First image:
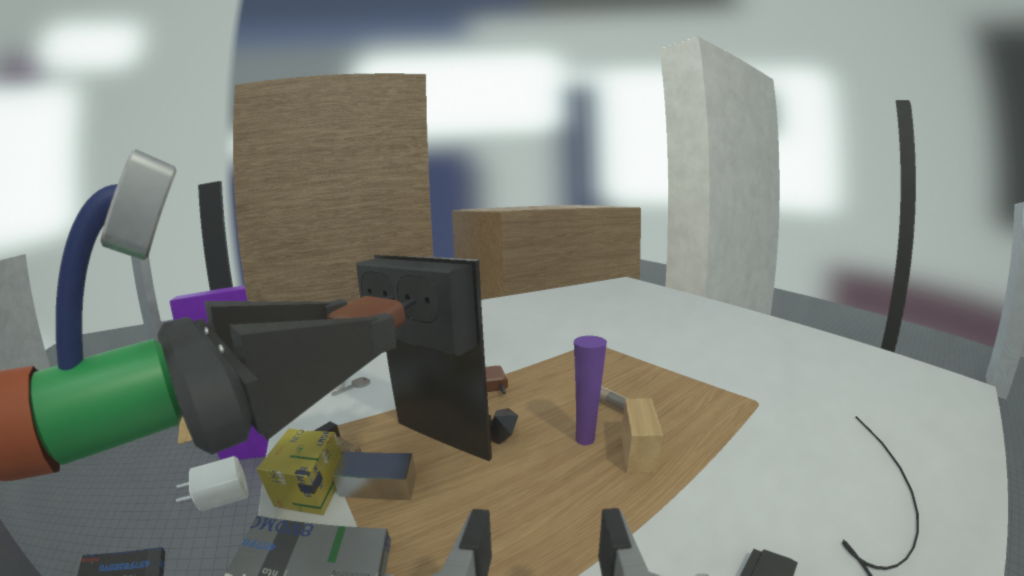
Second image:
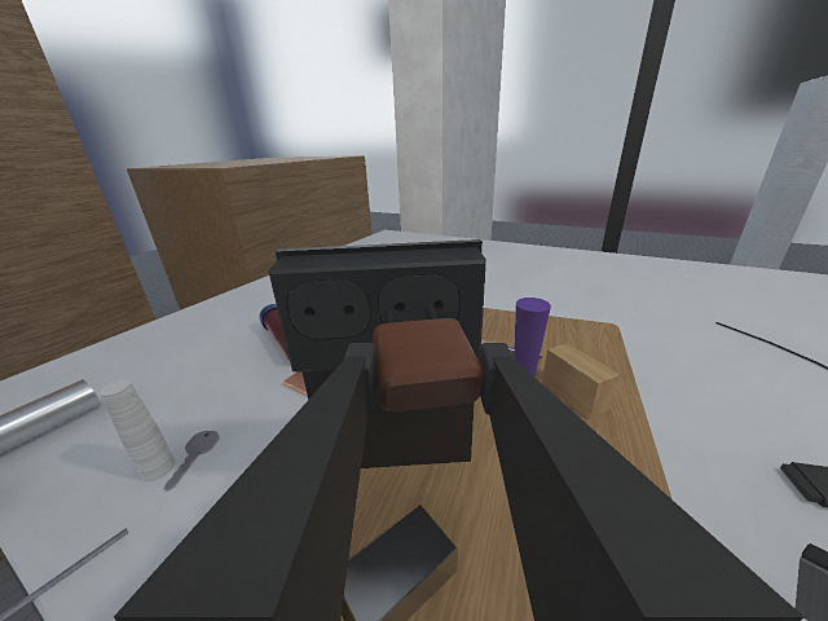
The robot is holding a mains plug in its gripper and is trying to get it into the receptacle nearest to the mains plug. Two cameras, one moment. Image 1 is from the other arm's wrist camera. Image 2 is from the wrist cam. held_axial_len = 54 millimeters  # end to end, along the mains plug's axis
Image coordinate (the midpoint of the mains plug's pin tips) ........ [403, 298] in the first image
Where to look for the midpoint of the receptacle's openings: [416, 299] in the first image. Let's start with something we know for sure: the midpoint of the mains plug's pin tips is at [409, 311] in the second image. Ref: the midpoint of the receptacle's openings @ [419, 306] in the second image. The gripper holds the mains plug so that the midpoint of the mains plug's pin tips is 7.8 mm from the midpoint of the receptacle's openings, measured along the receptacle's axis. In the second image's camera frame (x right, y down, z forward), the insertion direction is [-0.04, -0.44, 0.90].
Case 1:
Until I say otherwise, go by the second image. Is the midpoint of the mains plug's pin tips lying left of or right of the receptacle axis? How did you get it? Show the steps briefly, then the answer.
Tip at [409, 311], receptacle at [419, 306]
Gap along the axis ≈ 7.8 mm
Pushed straight in, it lands at [408, 303]
Its miss has a component of 10.6 px left
Scale that way ≈ 2.06 px/mm
Offset = 10.6 / 2.06 = 5.1 mm
=> left

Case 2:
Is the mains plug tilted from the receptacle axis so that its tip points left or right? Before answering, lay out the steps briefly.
Tip at [409, 311]
50 mm back along its center line: [432, 386]
If it were straight, that would be at [413, 377]
The difference has a component of 17.6 px right
At about 2.96 px/mm, that's 17.6 / 2.96 = 5.9 mm
Its back end leans asin(5.9 / 50) = 7° that way, so its tip points left
=> left

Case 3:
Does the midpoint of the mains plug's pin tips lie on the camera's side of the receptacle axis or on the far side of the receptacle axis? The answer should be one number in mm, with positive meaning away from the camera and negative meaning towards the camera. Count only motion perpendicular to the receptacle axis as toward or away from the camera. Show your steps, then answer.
The second image: tip at [409, 311], receptacle at [419, 306]
The first image: tip at [403, 298], receptacle at [416, 299]
Let g be the gap along the axis, d the offset away from the second image's camera, and s the offset to the right in the second image
s ≈ -5.2 mm
In the second image it looks 1.6 mm out along the axis: 0.44 g + 0.9 d + 0.03 s = 1.6
In the first image it looks 8.8 mm out along the axis: 0.75 g + 0.18 d - 0.64 s = 8.8
Solving: g = 7.7 mm, d = -1.8 mm
=> -1.8
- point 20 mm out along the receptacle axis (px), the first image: [395, 306]
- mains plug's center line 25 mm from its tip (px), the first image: [378, 312]
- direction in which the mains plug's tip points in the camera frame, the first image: [0.40, -0.32, 0.86]
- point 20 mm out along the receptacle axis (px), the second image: [422, 325]
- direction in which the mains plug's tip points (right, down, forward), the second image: [-0.17, -0.51, 0.84]
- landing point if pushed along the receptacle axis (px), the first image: [411, 296]
